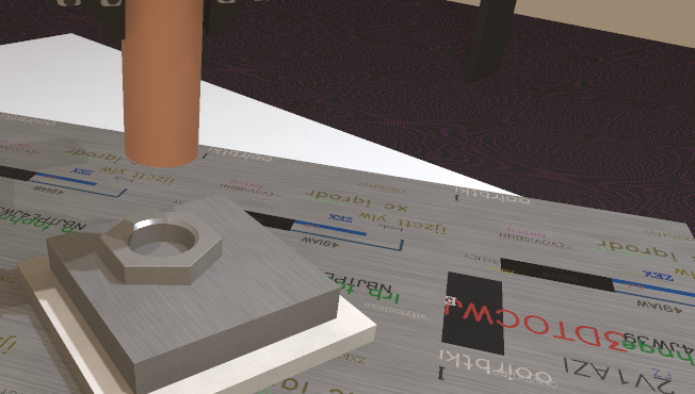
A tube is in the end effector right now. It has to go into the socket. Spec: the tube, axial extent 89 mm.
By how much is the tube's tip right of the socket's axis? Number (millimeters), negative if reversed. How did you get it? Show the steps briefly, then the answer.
Leading end at (161, 152), socket at (161, 236)
Gap along the axis ≈ 44.7 mm
Pushed straight in, it lands at (165, 237)
Its miss has a component of 3.8 px right
Scale that way ≈ 2.09 px/mm
Offset = 3.8 / 2.09 = 1.8 mm
Final answer: +1.8
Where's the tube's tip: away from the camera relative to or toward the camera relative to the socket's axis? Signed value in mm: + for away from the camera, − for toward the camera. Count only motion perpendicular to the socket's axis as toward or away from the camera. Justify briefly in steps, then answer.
Leading end at (161, 152), socket at (161, 236)
Gap along the axis ≈ 44.7 mm
Pushed straight in, it lands at (165, 237)
Its miss has a component of 1.4 px toward the camera
Scale that way ≈ 1.07 px/mm
Offset = 1.4 / 1.07 = 1.3 mm
Final answer: -1.3
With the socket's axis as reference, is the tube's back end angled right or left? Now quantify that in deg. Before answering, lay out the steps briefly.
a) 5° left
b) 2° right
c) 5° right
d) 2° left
Leading end at (161, 152)
50 mm back along its center line: (162, 37)
If it were straight, that would be at (157, 37)
The difference has a component of 4.7 px right
At about 2.51 px/mm, that's 4.7 / 2.51 = 1.9 mm
Its back end leans asin(1.9 / 50) = 2° that way, so its leading end points left
Final answer: b
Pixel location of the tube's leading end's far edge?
(161, 137)
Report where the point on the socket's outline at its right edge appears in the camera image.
(194, 235)
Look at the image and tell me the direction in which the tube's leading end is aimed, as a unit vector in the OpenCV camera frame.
[-0.08, 0.84, 0.53]
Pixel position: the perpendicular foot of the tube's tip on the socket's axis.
(157, 150)
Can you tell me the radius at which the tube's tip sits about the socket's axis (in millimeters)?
2.3 mm
